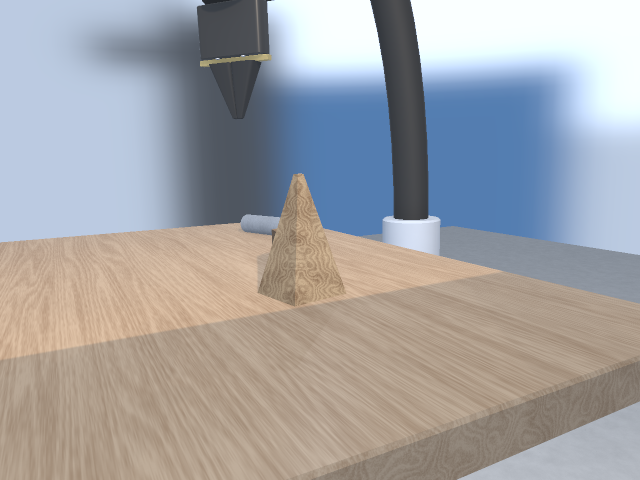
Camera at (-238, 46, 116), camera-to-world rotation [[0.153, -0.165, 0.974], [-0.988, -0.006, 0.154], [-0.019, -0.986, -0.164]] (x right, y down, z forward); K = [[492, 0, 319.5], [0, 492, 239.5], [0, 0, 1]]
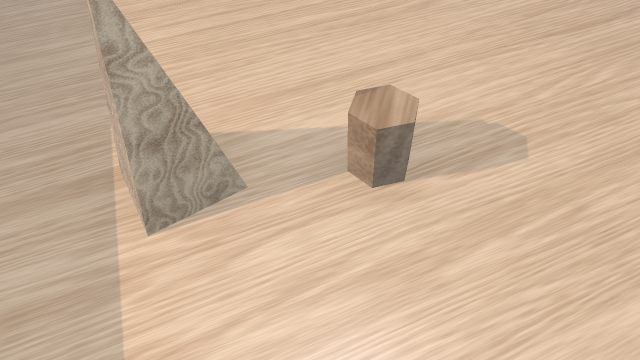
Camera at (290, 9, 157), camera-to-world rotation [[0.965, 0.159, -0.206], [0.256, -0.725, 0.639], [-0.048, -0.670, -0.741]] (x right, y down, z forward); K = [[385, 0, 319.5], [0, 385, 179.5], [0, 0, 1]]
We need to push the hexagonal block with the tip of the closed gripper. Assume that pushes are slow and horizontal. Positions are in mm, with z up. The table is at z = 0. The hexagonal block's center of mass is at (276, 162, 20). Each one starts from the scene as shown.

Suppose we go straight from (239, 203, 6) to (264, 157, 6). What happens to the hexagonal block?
It slides, and turns counterclockwise by about 30° (seen from above).

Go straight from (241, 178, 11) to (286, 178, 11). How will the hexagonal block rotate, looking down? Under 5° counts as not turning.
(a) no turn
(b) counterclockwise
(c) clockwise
c

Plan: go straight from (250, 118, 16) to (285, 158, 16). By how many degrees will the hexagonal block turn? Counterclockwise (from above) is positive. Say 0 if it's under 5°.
30
